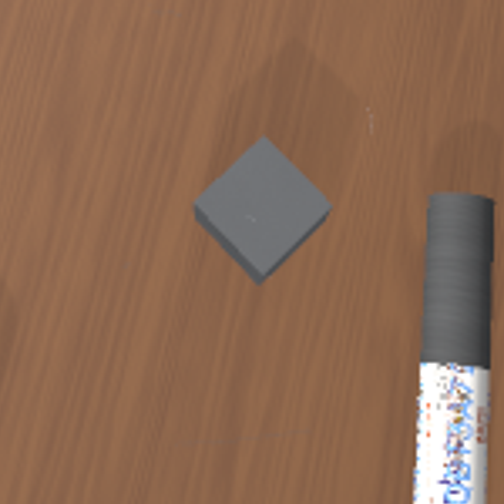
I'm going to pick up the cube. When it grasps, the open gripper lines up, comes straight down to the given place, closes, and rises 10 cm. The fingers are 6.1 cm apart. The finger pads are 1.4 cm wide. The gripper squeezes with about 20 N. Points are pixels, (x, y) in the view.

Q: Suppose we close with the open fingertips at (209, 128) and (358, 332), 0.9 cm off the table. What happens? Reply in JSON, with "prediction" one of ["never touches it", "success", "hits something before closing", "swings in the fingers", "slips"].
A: {"prediction": "success"}
